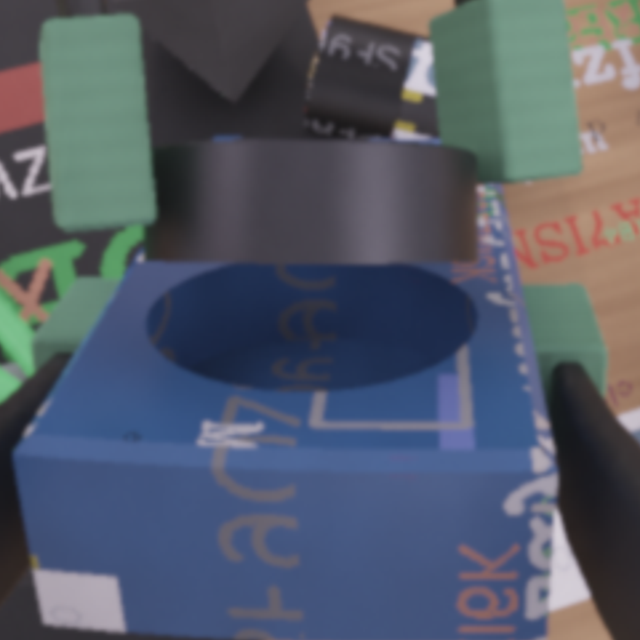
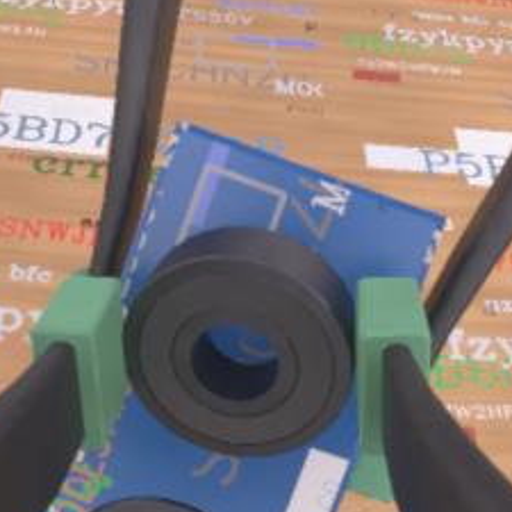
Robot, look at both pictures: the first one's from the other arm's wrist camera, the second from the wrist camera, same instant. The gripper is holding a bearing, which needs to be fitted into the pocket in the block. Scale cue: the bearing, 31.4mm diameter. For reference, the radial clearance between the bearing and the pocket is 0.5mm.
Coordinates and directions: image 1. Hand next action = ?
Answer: Tilt the bearing's rear end 22° toward the viewer, pivoting on its leading end. Shift the bearing 2.2 mm away from the viewer. Then push it straight in.
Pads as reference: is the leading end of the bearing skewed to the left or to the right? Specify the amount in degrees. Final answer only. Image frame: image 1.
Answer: 7° left
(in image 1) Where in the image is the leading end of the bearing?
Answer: (310, 263)
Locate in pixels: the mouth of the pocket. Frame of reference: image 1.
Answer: (311, 314)
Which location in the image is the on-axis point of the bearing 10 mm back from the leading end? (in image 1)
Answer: (310, 157)
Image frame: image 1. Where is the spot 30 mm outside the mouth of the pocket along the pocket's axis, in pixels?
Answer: (303, 8)
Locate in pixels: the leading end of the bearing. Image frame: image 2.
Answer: (248, 327)
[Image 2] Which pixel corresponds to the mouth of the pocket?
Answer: (248, 336)
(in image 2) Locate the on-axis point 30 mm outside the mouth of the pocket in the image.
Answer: (230, 371)
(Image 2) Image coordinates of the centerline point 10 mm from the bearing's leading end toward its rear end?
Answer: (234, 363)
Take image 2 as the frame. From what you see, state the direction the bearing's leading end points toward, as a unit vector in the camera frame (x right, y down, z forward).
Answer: [0.10, -0.22, 0.97]
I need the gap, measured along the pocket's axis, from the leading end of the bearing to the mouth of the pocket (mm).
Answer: 6.2
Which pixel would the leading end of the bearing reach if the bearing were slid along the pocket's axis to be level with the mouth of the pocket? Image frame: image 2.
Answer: (251, 322)
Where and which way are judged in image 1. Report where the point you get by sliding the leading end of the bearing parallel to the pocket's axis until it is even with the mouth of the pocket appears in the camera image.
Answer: (312, 323)
